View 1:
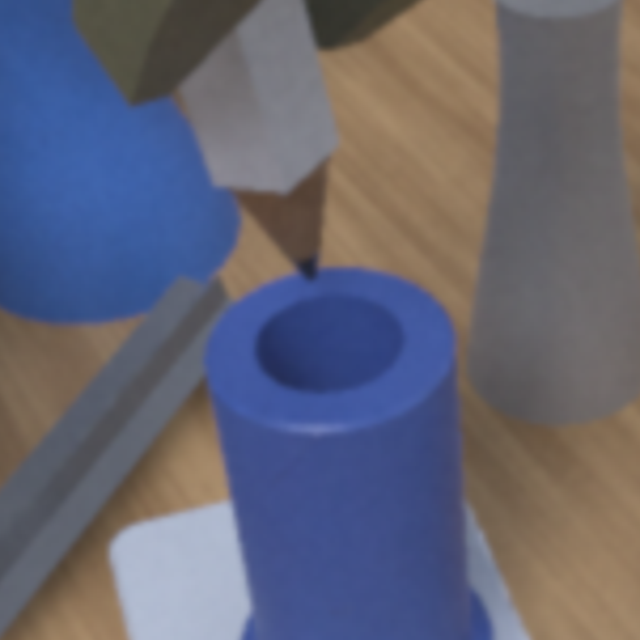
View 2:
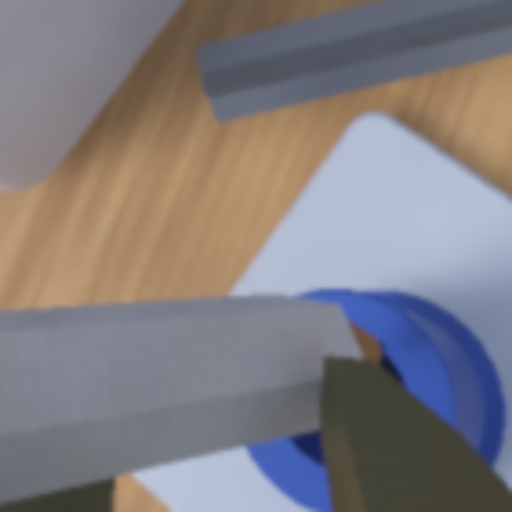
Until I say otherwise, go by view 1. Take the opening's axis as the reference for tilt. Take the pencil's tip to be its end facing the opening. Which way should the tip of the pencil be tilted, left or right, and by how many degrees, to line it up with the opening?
Left, 6 degrees
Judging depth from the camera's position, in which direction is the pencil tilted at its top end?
Toward the camera's position
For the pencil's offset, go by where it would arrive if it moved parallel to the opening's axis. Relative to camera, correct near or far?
Near
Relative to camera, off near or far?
Far
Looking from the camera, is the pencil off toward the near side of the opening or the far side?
Far side
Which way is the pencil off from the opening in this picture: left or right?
left
